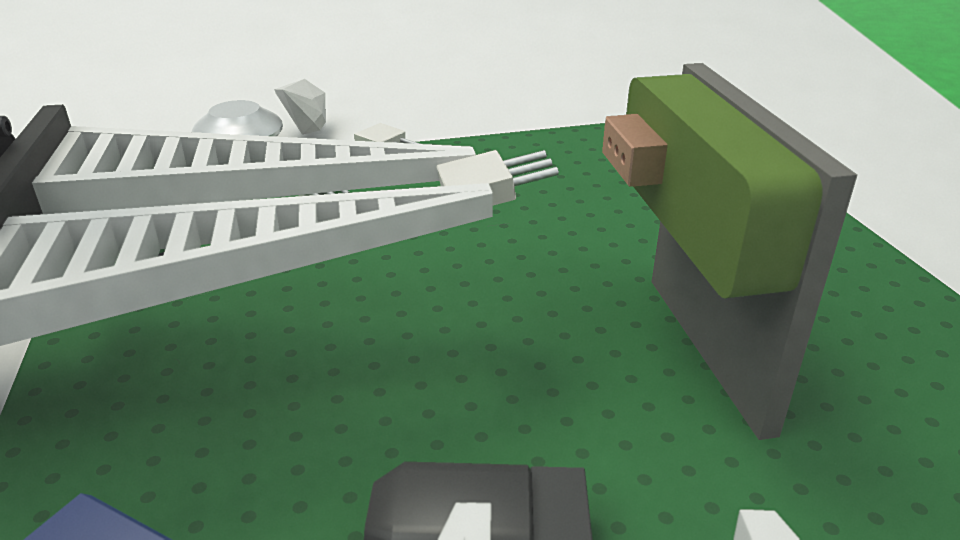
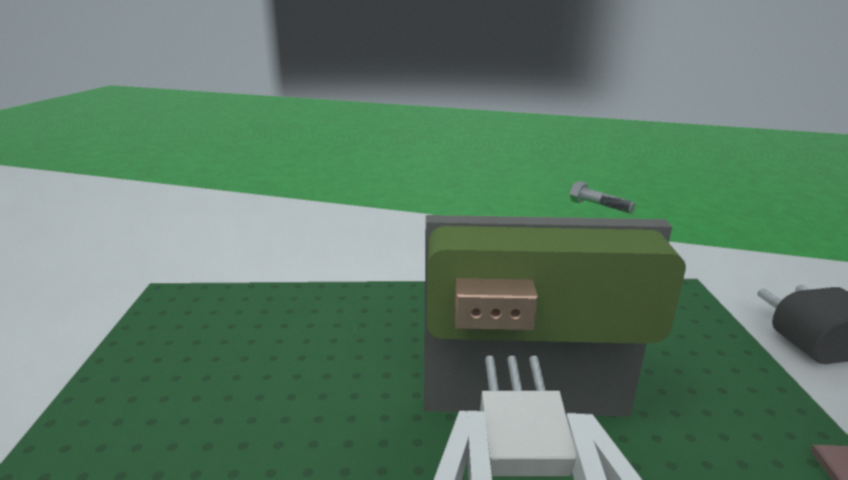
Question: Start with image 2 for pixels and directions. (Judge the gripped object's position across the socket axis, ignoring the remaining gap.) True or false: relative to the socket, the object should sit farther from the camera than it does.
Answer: False
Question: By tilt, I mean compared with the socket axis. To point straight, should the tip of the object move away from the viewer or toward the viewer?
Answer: away
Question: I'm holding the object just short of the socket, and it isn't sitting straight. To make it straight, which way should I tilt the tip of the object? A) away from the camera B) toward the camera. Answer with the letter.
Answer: A
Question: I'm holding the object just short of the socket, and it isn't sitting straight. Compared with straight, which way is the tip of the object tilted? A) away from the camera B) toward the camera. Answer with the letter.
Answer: B
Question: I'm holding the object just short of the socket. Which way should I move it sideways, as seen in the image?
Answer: Left.
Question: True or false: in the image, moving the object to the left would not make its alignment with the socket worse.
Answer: True
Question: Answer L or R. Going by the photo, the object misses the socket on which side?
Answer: R
